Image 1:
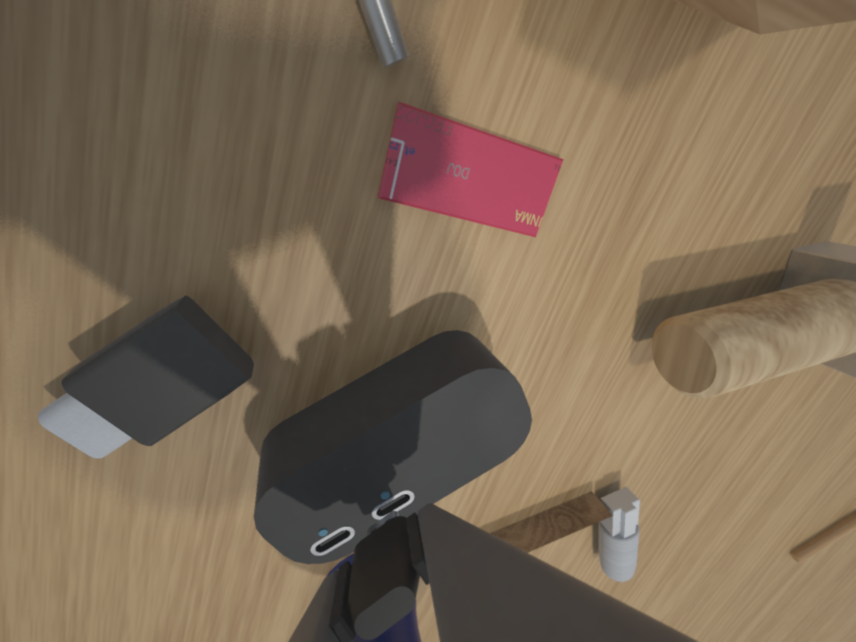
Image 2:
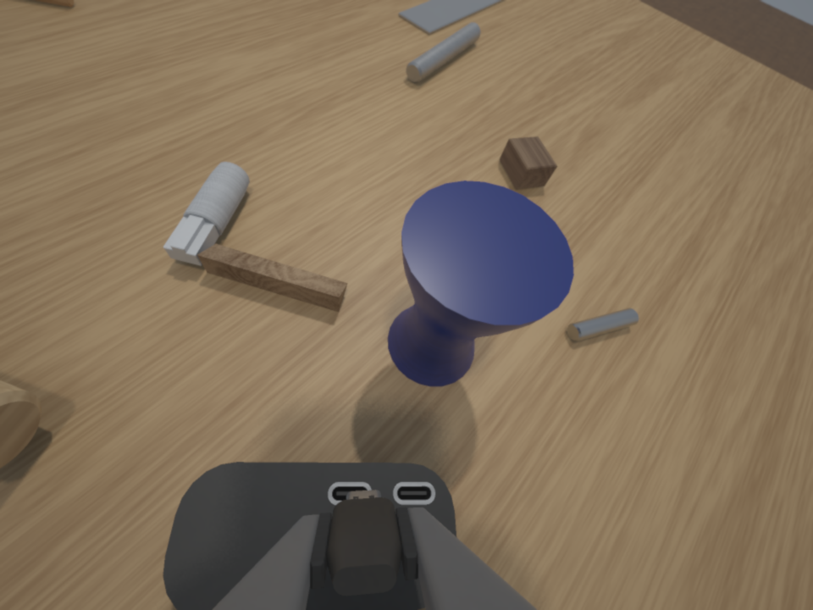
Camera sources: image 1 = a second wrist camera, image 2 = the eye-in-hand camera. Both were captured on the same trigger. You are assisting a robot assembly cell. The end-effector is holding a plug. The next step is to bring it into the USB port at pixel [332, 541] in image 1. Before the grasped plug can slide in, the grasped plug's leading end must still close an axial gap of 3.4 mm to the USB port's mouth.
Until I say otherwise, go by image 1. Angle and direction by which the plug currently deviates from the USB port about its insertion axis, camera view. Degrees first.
4° counterclockwise

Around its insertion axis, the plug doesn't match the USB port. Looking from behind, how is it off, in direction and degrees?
Counter-clockwise by 4°

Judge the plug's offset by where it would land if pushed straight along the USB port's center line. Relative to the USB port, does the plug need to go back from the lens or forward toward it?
Back from the lens, 5 mm.

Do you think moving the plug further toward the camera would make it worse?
Yes

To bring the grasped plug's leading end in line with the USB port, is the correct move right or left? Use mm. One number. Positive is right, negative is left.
-12

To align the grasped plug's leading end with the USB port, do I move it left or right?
left

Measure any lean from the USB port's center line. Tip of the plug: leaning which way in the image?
Right

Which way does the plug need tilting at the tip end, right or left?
Left

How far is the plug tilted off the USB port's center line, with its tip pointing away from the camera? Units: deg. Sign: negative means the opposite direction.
26
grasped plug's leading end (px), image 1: [383, 523]
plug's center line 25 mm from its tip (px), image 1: [384, 600]
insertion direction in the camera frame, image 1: [-0.29, -0.39, 0.87]
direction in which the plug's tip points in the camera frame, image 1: [-0.10, 0.02, 0.99]
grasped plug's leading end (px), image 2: [363, 495]
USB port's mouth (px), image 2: [414, 493]
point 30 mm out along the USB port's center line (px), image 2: [443, 489]
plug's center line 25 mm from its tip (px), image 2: [364, 567]
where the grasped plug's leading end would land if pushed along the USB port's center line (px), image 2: [362, 495]
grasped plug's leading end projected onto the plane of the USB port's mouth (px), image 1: [380, 511]

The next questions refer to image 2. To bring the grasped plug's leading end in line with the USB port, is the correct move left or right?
right

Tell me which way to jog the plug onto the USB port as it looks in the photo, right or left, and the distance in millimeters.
Right, 13 millimeters
